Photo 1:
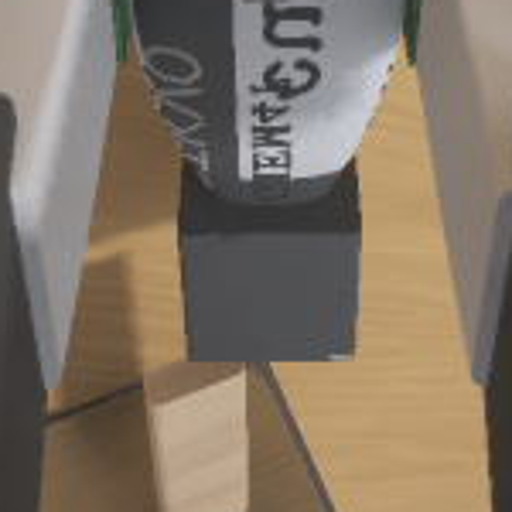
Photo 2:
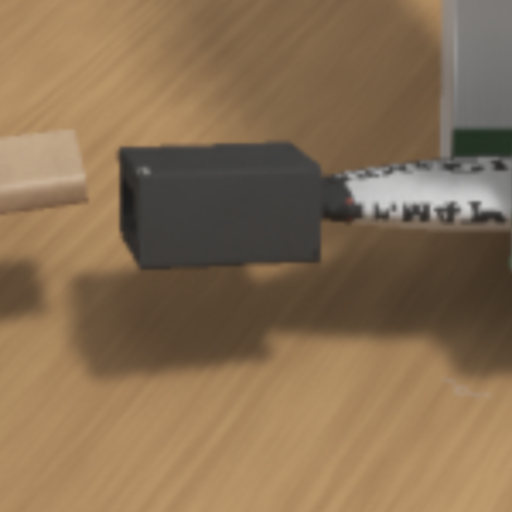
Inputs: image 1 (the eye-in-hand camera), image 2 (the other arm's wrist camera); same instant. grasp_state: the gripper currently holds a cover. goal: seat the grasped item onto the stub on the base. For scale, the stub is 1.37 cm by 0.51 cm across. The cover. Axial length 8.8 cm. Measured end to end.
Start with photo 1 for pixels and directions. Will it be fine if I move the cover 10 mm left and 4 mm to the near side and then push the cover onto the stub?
No. Tilt the cover's tail end 6° to the near side, pivoting on its leading end. Turn it 23° counterclockwise, as seen from its tail end. Then make that move, and slide it straight on.
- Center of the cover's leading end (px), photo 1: (271, 319)
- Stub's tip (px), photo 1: (195, 372)
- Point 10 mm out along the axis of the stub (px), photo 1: (192, 332)
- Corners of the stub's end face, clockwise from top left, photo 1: (139, 374), (236, 337), (250, 370), (152, 409)
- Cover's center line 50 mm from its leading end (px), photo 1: (267, 28)
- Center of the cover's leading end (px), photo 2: (128, 206)
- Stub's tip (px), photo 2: (80, 165)
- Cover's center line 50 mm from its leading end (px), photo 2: (479, 193)
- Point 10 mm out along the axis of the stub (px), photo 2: (151, 155)
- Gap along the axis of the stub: 5 mm
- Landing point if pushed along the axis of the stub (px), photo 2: (91, 212)
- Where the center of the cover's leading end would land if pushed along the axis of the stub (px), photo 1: (270, 339)

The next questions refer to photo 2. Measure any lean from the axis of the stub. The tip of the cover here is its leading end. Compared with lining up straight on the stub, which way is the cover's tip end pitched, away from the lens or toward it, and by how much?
Toward the lens, 2°

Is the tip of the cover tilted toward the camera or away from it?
toward
